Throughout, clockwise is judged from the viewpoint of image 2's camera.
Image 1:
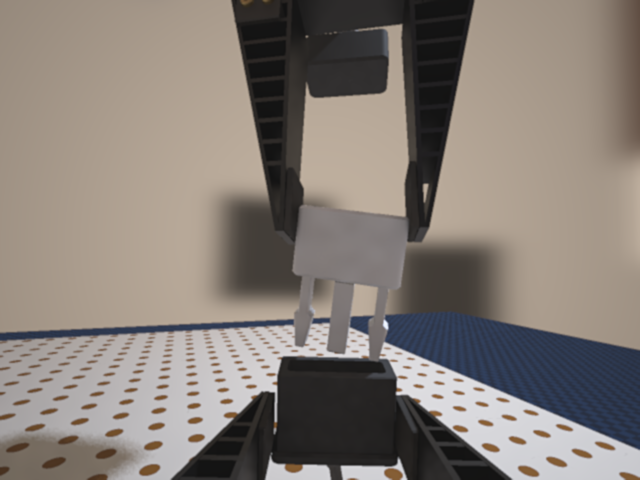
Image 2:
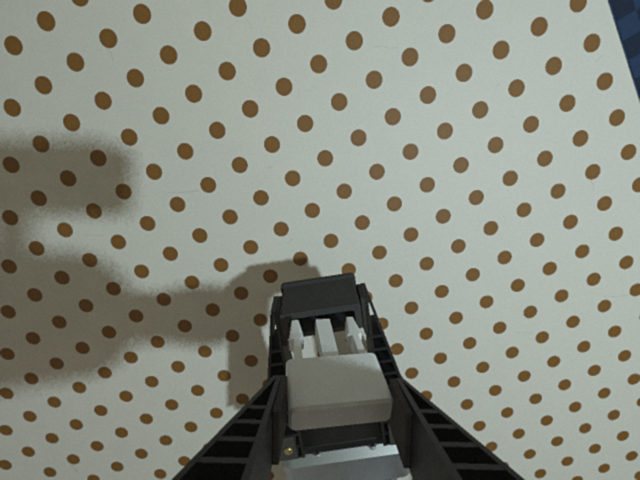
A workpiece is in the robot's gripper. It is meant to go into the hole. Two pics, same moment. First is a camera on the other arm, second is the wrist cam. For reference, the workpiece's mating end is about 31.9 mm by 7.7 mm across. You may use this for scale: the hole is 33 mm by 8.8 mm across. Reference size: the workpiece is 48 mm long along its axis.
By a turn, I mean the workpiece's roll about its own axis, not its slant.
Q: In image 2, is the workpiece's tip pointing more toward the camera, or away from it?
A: Away
